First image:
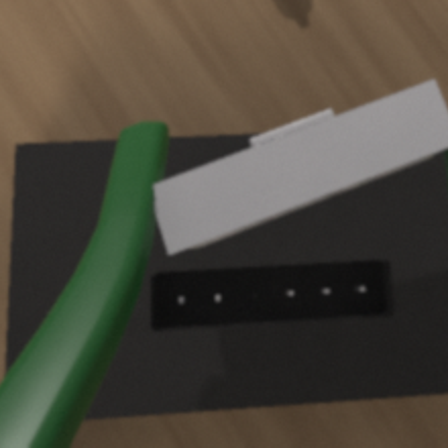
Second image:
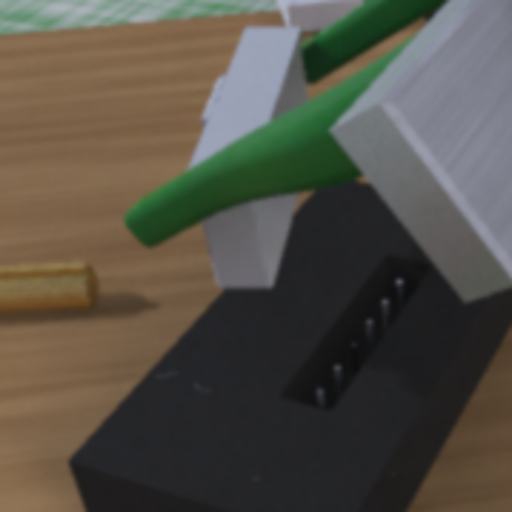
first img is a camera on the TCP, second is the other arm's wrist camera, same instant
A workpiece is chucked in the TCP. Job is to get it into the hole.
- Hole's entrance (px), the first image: x=273, y=294
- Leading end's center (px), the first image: x=305, y=175
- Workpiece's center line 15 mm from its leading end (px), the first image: x=305, y=167
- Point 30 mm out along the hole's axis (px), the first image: x=284, y=303
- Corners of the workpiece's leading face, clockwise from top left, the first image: x=175, y=194, x=413, y=104, x=434, y=156, x=193, y=249
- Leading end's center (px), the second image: x=269, y=207
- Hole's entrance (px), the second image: x=361, y=326
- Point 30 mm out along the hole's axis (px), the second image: x=346, y=166
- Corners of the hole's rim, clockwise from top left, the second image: x=386, y=254, x=433, y=264, x=331, y=411, x=277, y=397
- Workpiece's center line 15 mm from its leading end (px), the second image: x=254, y=129
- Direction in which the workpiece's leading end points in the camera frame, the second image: [0.03, 0.70, 0.71]
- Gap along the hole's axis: 15.9 mm
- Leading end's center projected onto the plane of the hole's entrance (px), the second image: x=281, y=286
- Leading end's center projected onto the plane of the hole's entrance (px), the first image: x=298, y=183
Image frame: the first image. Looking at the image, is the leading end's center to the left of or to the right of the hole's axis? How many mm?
4.0 mm right
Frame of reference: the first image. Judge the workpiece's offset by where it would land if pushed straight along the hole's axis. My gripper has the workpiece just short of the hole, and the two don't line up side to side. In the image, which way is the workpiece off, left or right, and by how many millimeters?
Right, 4.0 mm
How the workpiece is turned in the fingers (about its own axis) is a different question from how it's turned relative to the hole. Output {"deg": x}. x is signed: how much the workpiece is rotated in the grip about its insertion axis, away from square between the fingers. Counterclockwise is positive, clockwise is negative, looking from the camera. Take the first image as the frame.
{"deg": 20}
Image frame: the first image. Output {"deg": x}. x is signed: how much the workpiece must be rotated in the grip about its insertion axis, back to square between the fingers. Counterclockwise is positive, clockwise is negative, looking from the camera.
{"deg": -20}
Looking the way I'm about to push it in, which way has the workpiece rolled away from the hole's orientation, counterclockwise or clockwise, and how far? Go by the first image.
Counterclockwise, 17°.
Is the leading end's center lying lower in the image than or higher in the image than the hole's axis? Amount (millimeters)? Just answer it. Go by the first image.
17.7 mm higher
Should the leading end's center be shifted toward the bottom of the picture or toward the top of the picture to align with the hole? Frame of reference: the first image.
Down
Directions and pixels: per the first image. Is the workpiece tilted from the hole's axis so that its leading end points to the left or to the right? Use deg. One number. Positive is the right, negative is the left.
5
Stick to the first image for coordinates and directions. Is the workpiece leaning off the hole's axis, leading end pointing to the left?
No
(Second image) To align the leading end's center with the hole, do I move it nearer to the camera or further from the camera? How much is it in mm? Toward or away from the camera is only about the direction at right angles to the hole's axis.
13.3 mm nearer
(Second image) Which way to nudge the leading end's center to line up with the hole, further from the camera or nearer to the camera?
Nearer
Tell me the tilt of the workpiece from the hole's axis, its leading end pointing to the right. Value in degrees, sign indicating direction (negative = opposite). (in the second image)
2
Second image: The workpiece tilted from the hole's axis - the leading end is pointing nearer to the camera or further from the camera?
Further
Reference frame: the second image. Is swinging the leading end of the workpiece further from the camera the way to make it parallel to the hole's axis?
No
